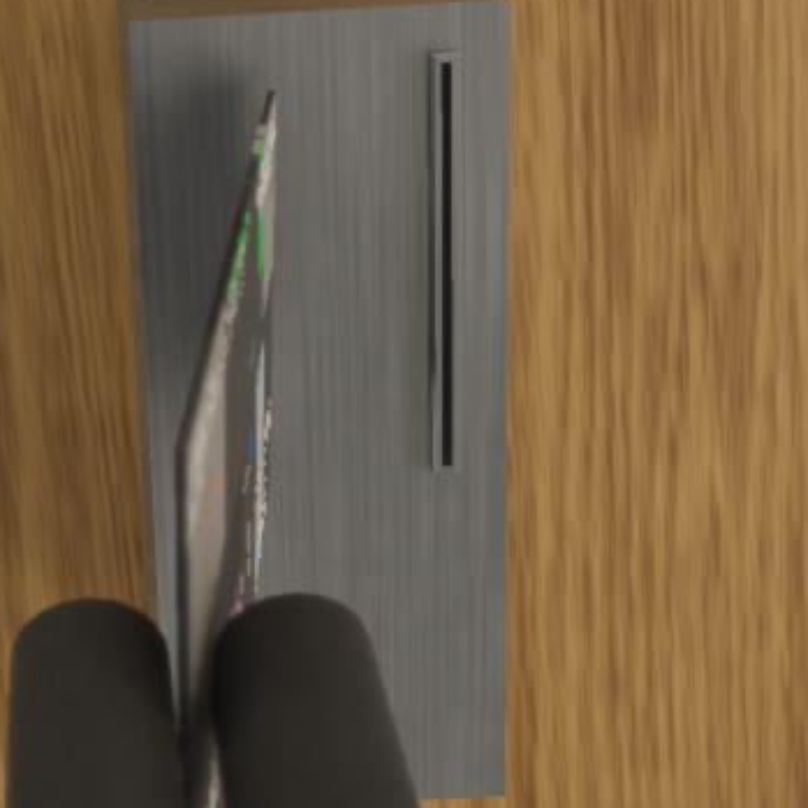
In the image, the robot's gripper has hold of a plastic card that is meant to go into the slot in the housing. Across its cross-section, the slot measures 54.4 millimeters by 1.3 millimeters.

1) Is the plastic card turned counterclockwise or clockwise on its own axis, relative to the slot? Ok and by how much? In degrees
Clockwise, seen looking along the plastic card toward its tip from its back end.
2° clockwise
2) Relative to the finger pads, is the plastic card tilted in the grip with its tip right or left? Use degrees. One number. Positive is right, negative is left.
12
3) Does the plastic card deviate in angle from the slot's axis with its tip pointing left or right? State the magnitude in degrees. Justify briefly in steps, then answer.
Tip at (269, 296)
50 mm back along its center line: (231, 510)
If it were straight, that would be at (341, 451)
The difference has a component of 105.3 px left
At about 10.7 px/mm, that's 105.3 / 10.7 = 9.8 mm
Its back end leans asin(9.8 / 50) = 11° that way, so its tip points right
So: 11° right
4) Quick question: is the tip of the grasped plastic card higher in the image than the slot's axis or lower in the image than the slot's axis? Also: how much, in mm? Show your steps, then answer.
Tip at (269, 296), slot at (447, 270)
Gap along the axis ≈ 6.3 mm
Pushed straight in, it lands at (262, 282)
Its miss has a component of 11.6 px down in the image
Scale that way ≈ 7.42 px/mm
Offset = 11.6 / 7.42 = 1.6 mm
So: 1.6 mm lower
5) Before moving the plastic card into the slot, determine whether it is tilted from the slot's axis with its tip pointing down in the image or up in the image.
up
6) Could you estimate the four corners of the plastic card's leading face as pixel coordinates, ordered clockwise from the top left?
(268, 100), (275, 100), (269, 474), (263, 474)
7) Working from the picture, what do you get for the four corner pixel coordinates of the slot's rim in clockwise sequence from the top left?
(441, 71), (451, 70), (452, 458), (442, 459)
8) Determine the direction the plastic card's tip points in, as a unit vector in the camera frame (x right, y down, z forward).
[0.19, -0.34, 0.92]
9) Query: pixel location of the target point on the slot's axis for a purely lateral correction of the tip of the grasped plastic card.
(459, 284)
